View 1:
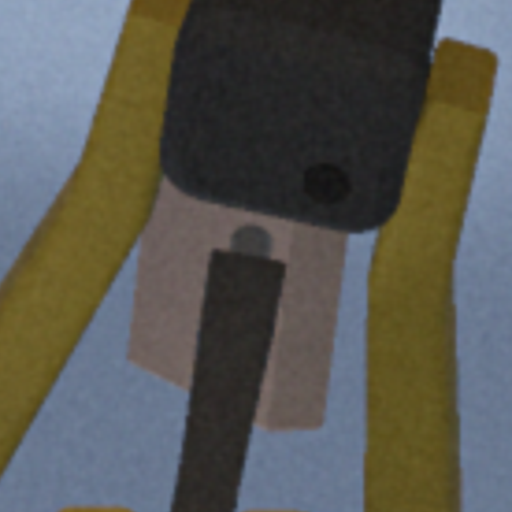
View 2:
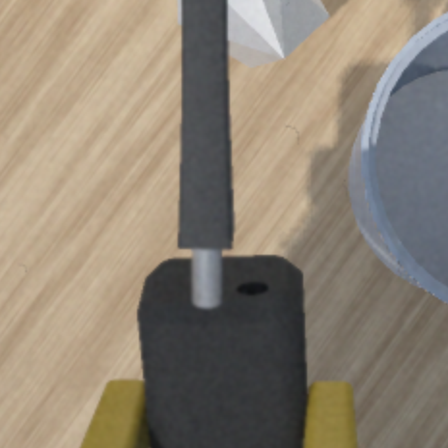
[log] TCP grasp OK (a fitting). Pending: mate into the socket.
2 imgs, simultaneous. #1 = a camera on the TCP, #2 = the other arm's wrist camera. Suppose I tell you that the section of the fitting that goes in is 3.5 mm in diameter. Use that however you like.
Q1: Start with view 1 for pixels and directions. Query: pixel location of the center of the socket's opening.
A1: (326, 184)
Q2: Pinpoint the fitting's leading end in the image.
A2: (252, 241)
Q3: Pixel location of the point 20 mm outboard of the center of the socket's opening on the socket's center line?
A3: (291, 318)
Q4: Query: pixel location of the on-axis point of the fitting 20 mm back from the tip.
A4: (227, 379)
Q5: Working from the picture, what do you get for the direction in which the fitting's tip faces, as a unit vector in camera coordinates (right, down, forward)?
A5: [-0.01, -0.59, 0.81]
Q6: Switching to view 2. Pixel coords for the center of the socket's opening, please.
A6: (252, 288)
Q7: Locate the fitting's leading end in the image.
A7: (207, 302)
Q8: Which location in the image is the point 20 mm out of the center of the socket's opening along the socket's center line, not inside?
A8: (243, 132)
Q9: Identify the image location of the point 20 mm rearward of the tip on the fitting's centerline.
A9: (206, 139)
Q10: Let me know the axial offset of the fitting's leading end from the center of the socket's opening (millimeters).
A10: 1.2 mm
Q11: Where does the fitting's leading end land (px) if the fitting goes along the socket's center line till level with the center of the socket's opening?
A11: (208, 311)
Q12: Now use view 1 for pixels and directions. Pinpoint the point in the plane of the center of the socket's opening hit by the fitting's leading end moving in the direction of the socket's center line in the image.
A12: (254, 233)
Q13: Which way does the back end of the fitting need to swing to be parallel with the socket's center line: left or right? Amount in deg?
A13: Left, 3°
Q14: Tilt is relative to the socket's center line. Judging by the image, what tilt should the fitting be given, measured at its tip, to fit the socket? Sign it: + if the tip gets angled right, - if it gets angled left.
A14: 3°
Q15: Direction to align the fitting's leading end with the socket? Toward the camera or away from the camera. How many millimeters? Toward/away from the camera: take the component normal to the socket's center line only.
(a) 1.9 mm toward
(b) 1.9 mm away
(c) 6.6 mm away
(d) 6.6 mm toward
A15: d
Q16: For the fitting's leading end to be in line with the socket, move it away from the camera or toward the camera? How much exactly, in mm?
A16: Toward, 6.6 mm
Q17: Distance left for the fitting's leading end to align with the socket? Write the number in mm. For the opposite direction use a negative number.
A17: -4.6
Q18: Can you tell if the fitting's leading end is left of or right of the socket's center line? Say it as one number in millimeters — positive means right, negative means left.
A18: -4.6
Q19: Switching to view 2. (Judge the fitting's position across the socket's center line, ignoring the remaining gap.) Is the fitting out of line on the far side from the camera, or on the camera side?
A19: On the camera side, 5.9 mm.
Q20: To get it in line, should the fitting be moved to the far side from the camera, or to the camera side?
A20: To the far side from the camera, 5.9 mm.
